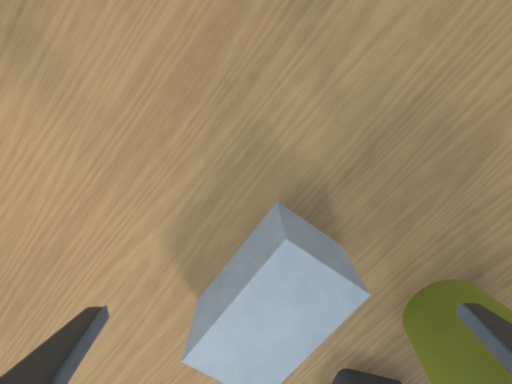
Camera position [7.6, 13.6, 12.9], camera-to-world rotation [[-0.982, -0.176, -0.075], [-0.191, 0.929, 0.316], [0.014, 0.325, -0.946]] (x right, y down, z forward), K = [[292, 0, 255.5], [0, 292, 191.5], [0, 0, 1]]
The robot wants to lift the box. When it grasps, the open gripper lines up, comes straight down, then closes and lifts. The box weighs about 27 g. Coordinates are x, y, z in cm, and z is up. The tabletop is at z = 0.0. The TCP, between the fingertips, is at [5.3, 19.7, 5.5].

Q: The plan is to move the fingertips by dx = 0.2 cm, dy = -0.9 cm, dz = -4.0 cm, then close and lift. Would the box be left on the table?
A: Yes.

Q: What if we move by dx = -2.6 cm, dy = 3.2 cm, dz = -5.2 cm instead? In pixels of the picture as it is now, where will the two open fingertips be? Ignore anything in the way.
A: [203, 296] and [412, 294]

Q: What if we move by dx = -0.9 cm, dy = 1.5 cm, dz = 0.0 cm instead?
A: [133, 350] and [462, 346]

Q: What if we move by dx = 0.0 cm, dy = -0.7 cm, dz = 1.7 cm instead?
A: [79, 336] and [510, 331]

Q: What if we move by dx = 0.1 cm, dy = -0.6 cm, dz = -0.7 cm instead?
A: [116, 280] and [449, 277]

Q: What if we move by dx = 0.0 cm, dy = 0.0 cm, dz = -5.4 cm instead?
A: [160, 232] and [383, 230]

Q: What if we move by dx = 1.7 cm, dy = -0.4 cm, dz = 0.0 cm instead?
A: [52, 293] and [411, 290]

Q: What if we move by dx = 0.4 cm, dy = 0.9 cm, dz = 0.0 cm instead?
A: [96, 333] and [435, 329]
